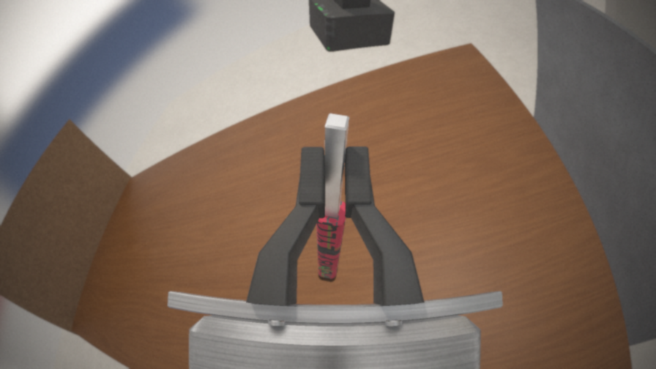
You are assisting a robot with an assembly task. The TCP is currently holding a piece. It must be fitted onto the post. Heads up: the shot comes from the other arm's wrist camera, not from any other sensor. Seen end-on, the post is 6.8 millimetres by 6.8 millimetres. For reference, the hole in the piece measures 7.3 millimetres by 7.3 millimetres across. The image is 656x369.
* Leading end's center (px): (348, 33)
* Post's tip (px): (337, 120)
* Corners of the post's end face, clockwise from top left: (330, 113), (347, 115), (345, 127), (326, 125)
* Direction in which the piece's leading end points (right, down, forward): [0.00, 0.53, 0.85]
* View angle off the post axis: 49 degrees
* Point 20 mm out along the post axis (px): (340, 66)
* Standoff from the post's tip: 28.4 mm
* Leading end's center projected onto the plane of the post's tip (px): (342, 113)
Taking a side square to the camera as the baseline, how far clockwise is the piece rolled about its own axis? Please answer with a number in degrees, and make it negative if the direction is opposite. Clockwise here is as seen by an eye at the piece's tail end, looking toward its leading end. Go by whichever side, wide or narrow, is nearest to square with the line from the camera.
-22
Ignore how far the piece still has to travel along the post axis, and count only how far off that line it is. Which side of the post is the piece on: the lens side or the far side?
the far side
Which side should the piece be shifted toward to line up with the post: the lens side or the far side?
the lens side
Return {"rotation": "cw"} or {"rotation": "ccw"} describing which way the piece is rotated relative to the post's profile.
{"rotation": "ccw"}
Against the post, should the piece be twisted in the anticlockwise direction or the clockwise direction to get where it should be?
clockwise
